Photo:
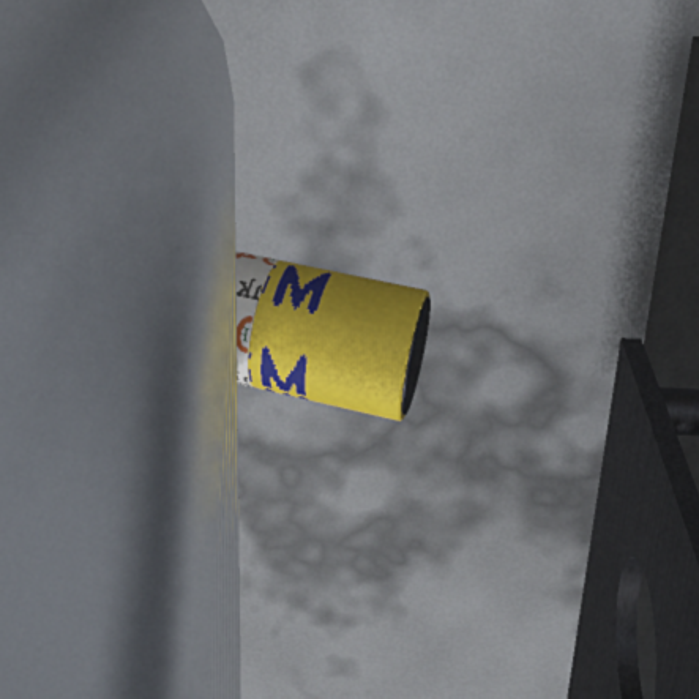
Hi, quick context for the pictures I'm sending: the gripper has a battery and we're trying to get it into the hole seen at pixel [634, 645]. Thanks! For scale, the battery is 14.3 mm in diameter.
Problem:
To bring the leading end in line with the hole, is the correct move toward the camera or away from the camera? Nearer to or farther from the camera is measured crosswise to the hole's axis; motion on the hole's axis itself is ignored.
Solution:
toward
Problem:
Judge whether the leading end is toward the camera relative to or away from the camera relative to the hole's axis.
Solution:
away
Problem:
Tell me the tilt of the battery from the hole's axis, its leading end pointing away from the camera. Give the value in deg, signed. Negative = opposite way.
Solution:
-8
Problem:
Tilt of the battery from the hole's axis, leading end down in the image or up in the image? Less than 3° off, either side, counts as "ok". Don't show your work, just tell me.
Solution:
down
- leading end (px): (417, 356)
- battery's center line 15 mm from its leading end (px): (283, 327)
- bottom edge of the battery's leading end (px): (403, 421)
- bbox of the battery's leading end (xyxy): [402, 290, 432, 421]
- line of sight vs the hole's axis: 77°
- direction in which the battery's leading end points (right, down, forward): [0.95, 0.19, -0.24]
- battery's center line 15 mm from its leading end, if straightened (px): (277, 350)
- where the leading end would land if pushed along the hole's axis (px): (626, 364)
